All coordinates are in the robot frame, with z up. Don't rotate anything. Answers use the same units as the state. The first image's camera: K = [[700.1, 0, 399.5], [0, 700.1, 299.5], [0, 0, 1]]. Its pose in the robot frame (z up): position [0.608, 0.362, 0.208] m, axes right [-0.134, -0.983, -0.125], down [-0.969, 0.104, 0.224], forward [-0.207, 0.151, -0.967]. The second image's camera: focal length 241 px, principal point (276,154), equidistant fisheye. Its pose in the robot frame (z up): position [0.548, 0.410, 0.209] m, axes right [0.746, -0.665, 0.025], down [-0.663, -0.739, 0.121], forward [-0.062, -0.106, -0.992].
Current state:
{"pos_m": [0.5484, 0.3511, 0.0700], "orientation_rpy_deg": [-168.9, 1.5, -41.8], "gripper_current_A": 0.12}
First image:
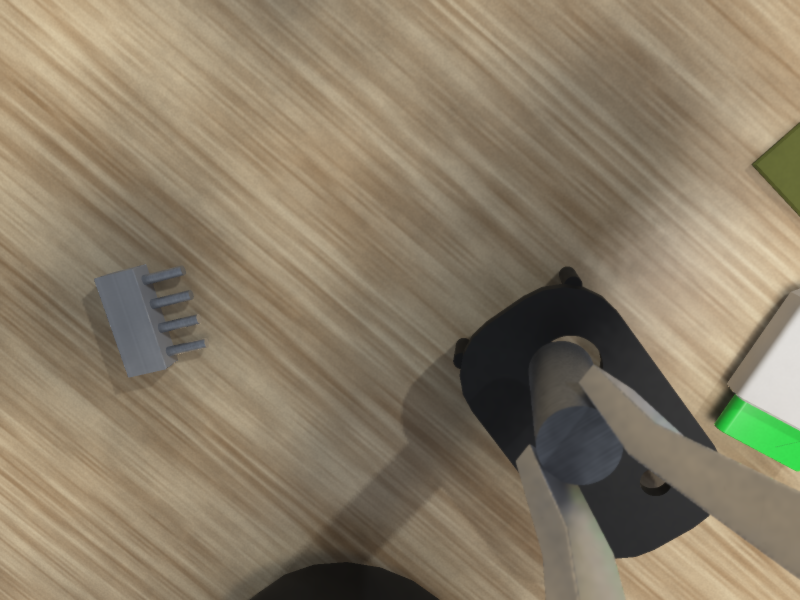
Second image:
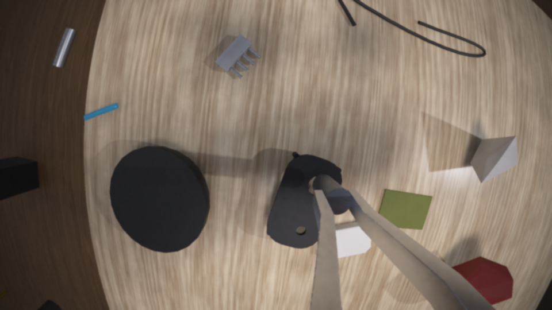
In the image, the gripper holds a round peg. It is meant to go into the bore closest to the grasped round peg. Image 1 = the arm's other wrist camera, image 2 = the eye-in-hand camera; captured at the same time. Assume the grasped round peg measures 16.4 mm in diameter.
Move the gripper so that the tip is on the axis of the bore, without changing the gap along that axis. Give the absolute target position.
[0.5448, 0.3475, 0.0700]
